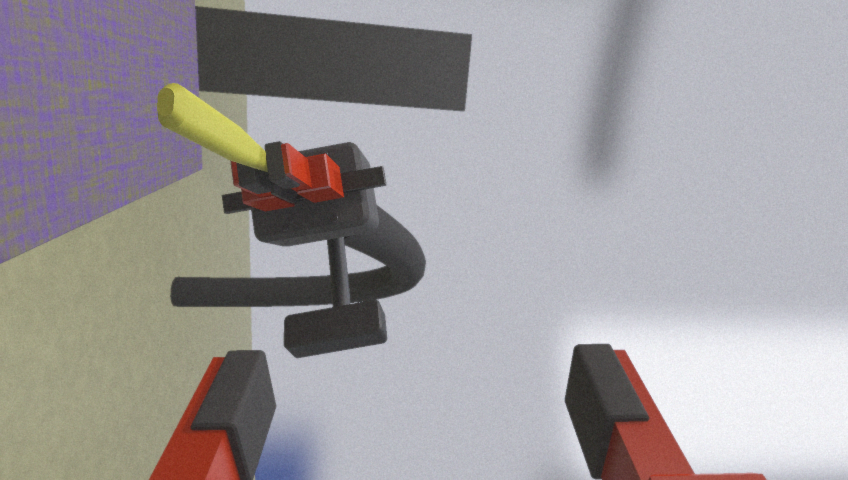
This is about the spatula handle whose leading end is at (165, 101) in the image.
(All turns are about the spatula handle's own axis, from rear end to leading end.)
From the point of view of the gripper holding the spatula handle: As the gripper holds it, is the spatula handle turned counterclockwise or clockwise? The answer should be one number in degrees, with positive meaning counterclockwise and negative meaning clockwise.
+11.6
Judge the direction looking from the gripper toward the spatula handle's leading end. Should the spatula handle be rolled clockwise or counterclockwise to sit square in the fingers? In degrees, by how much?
Clockwise, 11.6°
